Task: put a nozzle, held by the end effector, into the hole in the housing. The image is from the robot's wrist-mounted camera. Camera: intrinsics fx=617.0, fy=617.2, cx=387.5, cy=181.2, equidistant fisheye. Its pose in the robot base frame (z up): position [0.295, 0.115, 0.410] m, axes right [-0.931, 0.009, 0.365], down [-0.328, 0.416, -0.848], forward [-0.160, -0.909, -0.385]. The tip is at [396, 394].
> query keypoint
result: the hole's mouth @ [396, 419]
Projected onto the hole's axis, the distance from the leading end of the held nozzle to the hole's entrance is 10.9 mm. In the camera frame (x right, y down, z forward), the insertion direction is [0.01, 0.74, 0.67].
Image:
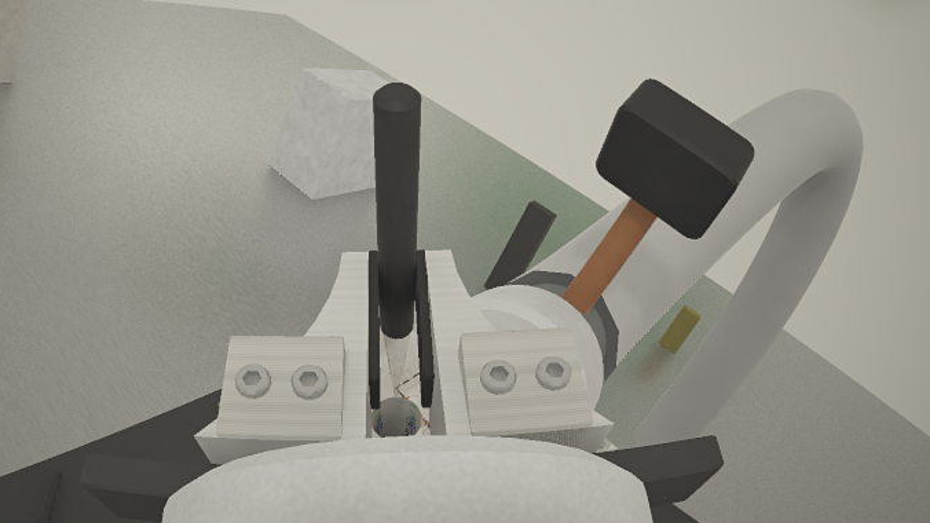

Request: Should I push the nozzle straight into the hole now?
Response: Yes. It's lined up and straight, so slide it straight in.
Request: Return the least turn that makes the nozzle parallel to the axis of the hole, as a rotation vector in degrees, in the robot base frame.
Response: [0, 0, 0]
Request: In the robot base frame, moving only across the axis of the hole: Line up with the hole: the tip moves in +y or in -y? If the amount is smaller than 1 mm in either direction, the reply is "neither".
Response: +y
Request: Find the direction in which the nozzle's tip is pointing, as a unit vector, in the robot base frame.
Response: [-0.36, -0.30, -0.88]
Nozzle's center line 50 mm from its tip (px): [396, 271]
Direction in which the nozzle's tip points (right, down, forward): [0.01, 0.74, 0.67]
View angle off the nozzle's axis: 28°
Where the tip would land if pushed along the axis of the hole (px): [396, 412]
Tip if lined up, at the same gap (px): [396, 400]
